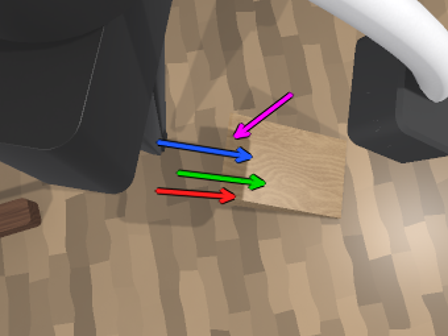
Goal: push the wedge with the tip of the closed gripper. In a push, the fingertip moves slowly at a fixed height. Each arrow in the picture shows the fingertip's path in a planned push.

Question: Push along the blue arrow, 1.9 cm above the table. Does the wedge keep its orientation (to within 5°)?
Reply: Yes.
